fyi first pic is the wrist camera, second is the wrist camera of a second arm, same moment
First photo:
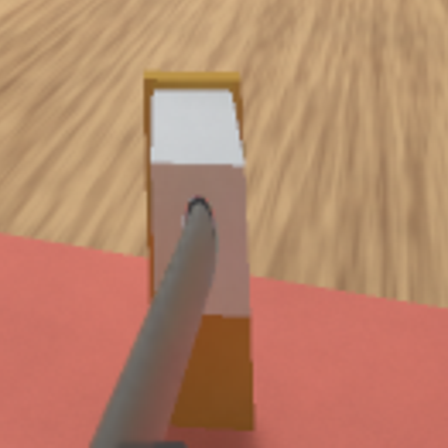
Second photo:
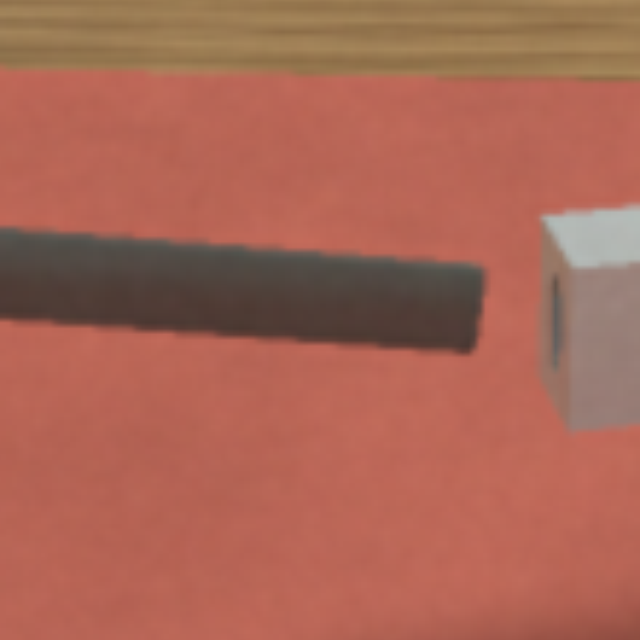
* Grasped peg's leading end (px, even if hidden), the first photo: x=201, y=246
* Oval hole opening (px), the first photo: x=200, y=238
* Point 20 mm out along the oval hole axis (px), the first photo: x=205, y=316
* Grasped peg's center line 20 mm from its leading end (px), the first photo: x=180, y=305
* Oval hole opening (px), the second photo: x=554, y=324
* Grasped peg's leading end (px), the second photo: x=480, y=309
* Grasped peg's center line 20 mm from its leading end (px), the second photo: x=294, y=296
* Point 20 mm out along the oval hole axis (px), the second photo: x=374, y=343
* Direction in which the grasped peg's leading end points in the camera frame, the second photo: [0.99, 0.07, 0.14]
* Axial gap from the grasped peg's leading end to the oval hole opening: 8.3 mm
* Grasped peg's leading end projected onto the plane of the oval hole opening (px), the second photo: x=555, y=302
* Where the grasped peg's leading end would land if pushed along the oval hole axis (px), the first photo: x=199, y=218
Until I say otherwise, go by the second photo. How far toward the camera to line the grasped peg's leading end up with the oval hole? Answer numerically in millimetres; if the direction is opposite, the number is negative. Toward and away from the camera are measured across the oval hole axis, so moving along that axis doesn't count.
-1.3
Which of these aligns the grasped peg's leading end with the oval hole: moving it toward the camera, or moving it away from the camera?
Away
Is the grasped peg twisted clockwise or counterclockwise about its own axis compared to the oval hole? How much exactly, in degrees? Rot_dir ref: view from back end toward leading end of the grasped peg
Counterclockwise, 1.2°
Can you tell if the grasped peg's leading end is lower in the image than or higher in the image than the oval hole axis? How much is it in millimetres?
Higher, 2.4 mm
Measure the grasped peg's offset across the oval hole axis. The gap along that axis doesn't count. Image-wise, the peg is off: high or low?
High
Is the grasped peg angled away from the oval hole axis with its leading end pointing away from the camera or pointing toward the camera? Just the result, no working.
Toward
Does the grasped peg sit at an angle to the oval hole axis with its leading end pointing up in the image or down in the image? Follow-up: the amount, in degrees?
Down, 10.1°
